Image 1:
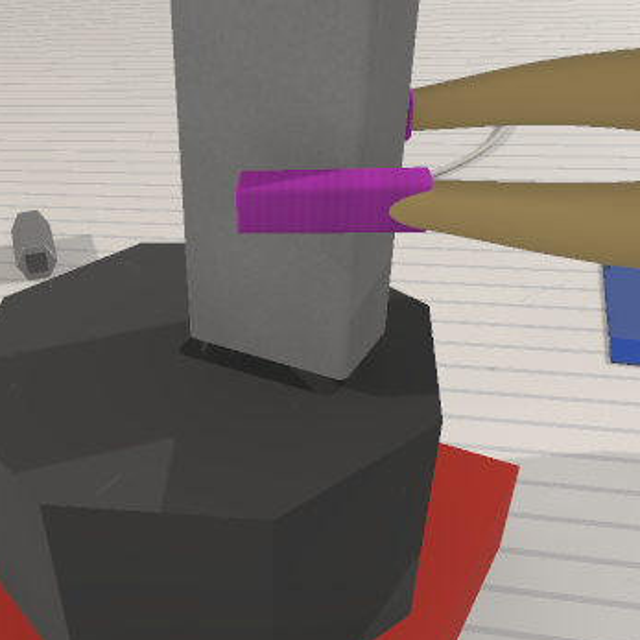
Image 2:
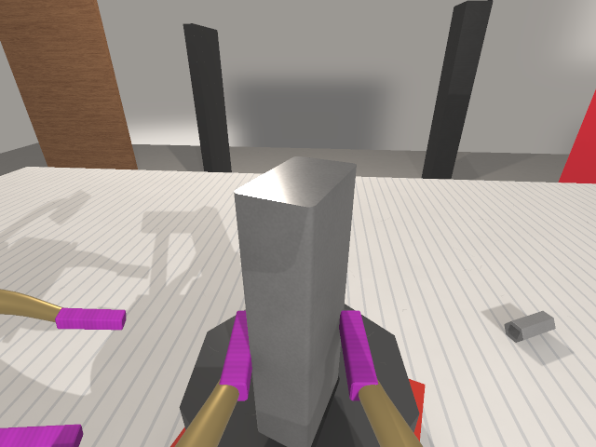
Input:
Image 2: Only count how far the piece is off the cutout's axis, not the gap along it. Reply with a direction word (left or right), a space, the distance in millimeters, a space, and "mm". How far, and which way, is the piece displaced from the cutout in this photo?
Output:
left 1 mm
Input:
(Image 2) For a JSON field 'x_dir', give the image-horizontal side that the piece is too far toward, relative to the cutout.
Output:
left
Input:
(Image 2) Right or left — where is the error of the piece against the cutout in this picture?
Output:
Left
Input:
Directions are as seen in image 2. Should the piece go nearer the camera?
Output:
No
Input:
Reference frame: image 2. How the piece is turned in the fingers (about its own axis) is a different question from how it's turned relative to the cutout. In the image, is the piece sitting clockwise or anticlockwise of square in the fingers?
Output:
clockwise
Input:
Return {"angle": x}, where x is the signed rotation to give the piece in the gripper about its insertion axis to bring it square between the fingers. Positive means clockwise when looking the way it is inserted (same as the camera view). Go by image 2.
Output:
{"angle": -25.1}
